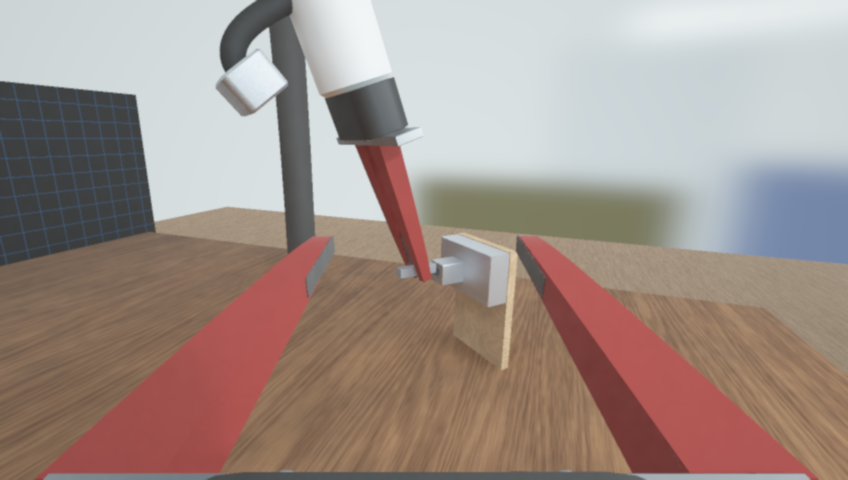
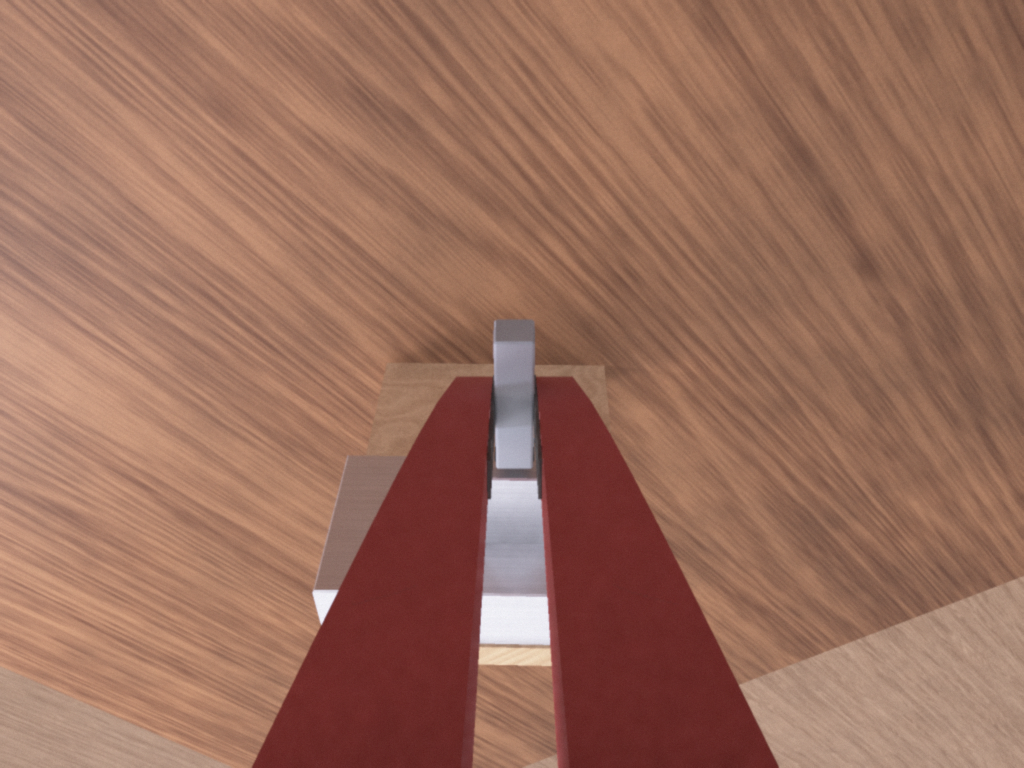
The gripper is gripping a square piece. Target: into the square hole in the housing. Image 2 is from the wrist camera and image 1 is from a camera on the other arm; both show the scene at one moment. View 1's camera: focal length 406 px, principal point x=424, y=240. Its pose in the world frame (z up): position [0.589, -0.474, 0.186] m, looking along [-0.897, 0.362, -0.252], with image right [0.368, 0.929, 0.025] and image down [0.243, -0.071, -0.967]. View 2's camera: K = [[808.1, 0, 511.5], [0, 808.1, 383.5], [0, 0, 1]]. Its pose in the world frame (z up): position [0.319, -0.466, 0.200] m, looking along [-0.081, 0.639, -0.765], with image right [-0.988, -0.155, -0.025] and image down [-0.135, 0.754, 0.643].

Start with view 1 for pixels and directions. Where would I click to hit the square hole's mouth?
x=436, y=272

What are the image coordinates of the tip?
x=433, y=267

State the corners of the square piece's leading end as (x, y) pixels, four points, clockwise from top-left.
x=431, y=261, x=436, y=263, x=436, y=272, x=431, y=270

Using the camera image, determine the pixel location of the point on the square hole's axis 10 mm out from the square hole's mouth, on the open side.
x=425, y=274

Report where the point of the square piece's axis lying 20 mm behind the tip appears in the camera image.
x=412, y=270

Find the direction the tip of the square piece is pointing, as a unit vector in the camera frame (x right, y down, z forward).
[0.86, -0.11, 0.50]

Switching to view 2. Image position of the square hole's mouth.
x=514, y=449

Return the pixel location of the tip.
x=514, y=456

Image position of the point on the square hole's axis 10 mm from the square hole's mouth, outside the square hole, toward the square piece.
x=514, y=414

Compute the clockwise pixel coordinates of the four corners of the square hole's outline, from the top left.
x=495, y=435, x=534, y=435, x=534, y=463, x=494, y=462

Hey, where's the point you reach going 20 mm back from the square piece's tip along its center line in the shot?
x=514, y=382

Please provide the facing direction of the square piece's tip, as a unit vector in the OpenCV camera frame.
[0.00, 0.77, 0.64]

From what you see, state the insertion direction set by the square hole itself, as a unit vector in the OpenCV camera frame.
[0.00, 0.77, 0.64]

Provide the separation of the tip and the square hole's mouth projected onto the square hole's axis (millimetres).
3

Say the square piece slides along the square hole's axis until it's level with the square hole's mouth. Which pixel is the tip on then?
x=514, y=466

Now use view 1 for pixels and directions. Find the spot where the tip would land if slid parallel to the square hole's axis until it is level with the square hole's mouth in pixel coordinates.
x=436, y=266

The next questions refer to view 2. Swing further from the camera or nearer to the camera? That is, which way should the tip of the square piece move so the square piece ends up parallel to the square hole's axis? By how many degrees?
0°

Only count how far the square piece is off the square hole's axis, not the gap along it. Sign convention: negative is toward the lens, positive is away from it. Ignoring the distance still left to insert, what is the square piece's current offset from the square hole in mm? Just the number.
-5

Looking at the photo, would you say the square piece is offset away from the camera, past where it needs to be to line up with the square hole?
No

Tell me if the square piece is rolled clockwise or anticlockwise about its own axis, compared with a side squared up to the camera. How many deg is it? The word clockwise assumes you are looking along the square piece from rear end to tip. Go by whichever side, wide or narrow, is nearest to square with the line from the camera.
0°

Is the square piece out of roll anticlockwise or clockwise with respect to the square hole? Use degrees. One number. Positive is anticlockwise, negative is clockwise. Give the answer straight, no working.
+1

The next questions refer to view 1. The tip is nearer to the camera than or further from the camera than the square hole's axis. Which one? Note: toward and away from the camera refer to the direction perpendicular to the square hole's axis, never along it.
Nearer

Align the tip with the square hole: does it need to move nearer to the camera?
No
